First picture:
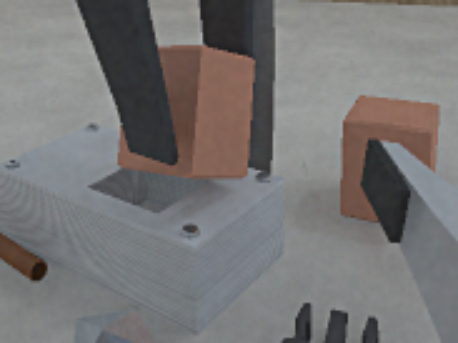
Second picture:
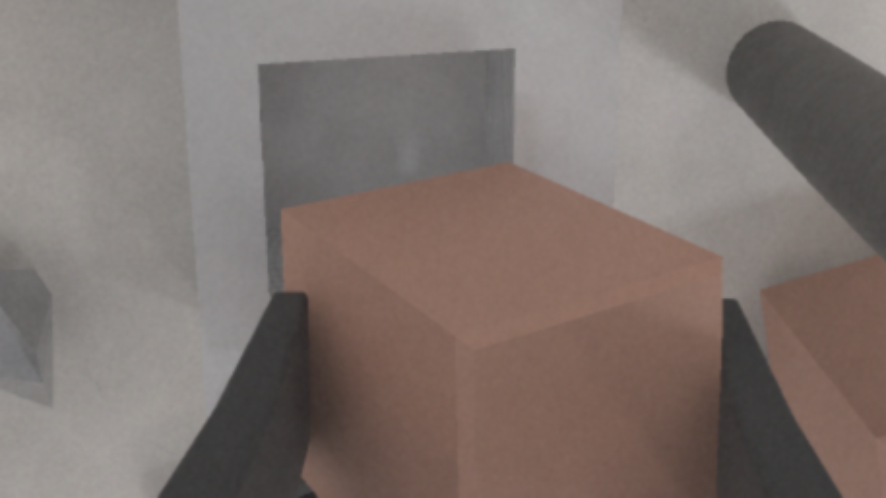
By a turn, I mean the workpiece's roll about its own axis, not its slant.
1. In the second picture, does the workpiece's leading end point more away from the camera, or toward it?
Away

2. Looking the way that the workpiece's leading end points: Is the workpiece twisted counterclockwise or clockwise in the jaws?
Counterclockwise

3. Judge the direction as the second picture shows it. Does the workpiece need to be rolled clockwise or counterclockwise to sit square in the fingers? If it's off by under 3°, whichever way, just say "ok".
ok
